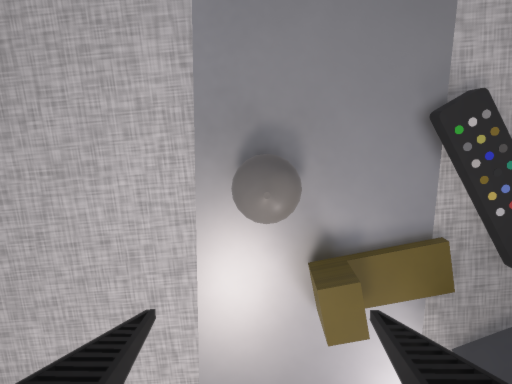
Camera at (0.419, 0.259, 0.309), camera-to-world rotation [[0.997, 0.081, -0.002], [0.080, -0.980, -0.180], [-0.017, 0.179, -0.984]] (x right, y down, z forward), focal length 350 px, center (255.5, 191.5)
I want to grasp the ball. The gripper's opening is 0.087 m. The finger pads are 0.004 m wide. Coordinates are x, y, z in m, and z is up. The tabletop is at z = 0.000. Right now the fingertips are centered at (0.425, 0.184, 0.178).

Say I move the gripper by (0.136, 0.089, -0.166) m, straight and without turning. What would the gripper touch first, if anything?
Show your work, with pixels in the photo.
Path of the gripper's tip: (262, 314) to (435, 123)
Height above the table: 0.178 m to 0.012 m
After 0.225 m, a finger hits the remote at (486, 129).
Answer: The remote

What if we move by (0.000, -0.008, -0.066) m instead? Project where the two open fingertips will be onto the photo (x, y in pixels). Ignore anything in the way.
(188, 269) and (334, 269)

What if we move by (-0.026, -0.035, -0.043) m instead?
(129, 328) and (289, 329)
